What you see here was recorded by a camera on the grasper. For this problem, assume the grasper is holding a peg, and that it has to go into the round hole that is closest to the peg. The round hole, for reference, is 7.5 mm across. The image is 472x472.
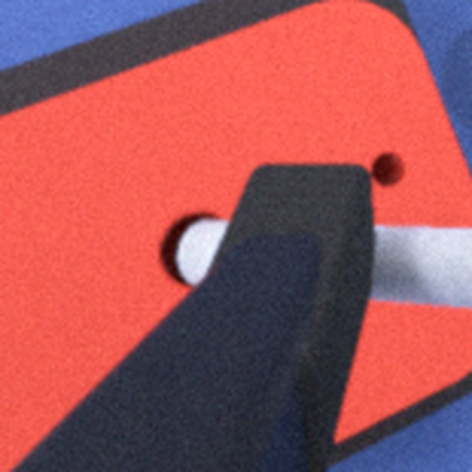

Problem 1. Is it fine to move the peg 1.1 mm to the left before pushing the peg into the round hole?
Not yet. That move goes the wrong way. Swing the peg's rear end 31° to the left, pivoting on its leading end. Shift the peg 1.1 mm to the right. Then slide it straight in.
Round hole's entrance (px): [200, 250]
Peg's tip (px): [206, 253]
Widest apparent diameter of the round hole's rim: 80 px
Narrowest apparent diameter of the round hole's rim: 73 px
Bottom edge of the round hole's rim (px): [197, 288]
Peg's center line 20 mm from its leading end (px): [357, 261]
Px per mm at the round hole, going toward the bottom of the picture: 10.2
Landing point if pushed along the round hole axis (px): [189, 251]
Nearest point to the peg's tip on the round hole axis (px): [218, 250]
